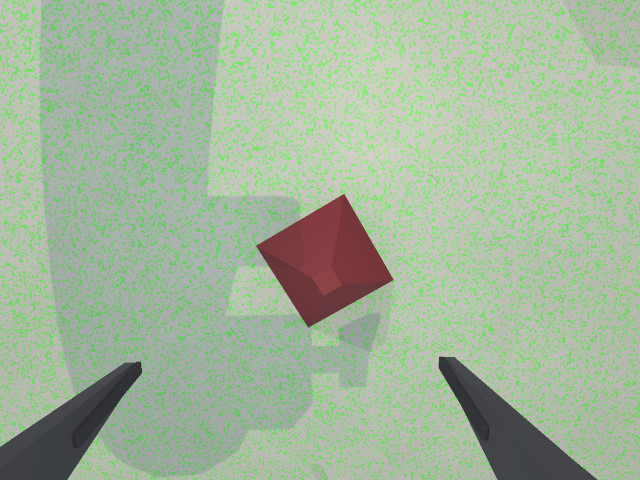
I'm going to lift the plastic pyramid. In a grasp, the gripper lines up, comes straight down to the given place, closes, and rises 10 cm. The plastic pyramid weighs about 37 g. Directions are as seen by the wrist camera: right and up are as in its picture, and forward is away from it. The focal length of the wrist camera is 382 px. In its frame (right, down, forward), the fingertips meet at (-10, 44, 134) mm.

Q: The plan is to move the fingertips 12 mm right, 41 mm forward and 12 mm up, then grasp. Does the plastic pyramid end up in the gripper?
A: No

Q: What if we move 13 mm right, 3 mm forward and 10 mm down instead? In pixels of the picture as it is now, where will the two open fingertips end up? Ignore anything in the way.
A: (182, 392) and (471, 387)

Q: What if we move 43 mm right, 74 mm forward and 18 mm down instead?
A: (285, 355) and (475, 352)

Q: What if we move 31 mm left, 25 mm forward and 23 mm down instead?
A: (96, 402) and (346, 397)

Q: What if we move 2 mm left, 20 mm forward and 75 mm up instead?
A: (161, 164) and (418, 160)
